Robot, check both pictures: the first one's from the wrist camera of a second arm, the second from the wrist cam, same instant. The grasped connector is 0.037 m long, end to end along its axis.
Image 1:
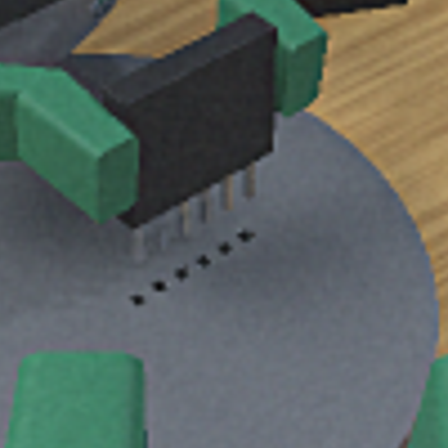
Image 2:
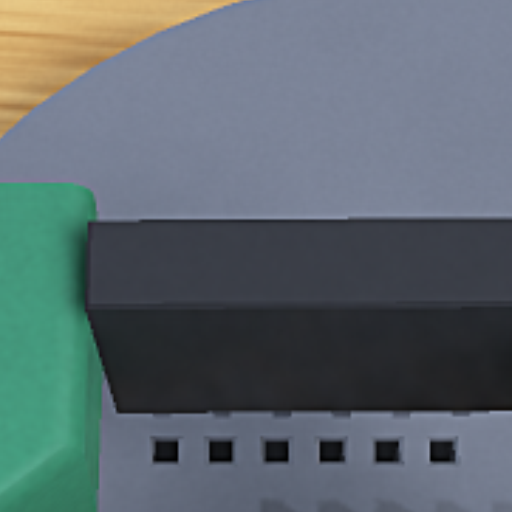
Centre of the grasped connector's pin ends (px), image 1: (195, 227)
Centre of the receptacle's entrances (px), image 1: (193, 266)
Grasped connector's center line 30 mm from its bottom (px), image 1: (191, 89)
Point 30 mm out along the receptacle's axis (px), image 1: (202, 150)
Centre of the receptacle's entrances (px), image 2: (304, 450)
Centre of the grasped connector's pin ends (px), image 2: (311, 409)
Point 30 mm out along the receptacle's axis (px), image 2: (323, 306)
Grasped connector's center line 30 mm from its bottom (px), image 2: (328, 295)
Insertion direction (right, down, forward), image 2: [0.00, 0.46, 0.89]
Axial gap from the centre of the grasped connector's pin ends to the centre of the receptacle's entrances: 11 mm
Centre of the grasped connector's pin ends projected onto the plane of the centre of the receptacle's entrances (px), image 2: (305, 452)
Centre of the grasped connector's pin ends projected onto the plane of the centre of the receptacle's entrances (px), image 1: (191, 265)
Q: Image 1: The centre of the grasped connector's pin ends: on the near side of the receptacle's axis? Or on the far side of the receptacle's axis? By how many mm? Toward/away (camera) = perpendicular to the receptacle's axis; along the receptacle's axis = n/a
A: 0 mm
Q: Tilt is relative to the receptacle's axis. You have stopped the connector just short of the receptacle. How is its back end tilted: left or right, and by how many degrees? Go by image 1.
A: Left, 5°
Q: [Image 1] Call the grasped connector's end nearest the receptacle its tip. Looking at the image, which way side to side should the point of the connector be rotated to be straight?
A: Left
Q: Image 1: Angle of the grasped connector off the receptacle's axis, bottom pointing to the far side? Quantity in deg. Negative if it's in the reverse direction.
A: -6
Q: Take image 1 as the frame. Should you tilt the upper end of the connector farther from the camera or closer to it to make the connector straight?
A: closer
